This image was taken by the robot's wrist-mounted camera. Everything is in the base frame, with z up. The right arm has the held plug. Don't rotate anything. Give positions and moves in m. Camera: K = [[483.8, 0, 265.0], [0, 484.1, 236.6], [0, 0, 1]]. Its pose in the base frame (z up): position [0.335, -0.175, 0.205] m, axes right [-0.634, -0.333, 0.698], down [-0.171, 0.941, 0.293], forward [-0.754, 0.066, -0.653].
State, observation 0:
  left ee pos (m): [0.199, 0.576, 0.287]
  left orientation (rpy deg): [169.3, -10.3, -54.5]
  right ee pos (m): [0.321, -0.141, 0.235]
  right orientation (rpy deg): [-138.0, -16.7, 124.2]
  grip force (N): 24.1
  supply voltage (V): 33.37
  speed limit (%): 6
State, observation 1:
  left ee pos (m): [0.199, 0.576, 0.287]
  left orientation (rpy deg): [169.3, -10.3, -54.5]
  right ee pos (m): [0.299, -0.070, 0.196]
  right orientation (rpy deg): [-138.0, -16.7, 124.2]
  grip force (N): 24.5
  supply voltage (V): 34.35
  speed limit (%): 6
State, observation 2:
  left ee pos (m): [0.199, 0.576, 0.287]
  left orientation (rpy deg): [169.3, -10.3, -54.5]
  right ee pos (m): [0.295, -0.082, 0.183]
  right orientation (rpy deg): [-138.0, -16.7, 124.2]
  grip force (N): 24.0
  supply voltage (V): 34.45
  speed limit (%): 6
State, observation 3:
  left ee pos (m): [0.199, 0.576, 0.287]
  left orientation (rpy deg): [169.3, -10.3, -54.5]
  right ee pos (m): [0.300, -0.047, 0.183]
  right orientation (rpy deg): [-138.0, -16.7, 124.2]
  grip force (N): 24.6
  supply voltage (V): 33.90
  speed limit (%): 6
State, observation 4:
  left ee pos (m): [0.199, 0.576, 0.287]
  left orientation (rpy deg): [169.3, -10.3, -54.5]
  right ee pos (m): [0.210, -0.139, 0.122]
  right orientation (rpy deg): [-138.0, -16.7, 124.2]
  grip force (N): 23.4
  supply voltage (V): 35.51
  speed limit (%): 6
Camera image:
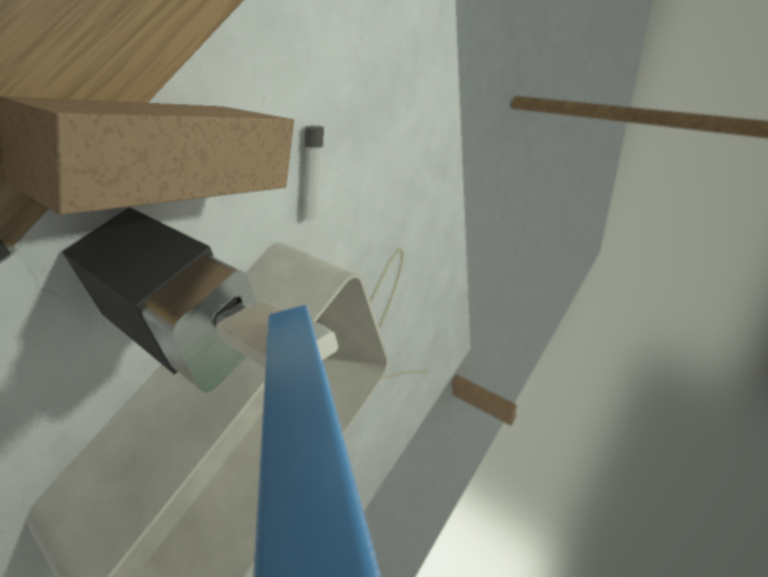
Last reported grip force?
23.4 N
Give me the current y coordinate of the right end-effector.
-0.139 m
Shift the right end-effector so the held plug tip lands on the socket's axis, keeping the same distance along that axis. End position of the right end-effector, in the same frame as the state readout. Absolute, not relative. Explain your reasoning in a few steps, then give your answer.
Now at [0.210, -0.139, 0.122]
Move by [0.001, -0.001, 0.000]
x: 0.210 + 0.001 = 0.211
y: -0.139 - 0.001 = -0.140
z: 0.122 + 0.000 = 0.122
Answer: [0.211, -0.140, 0.122]
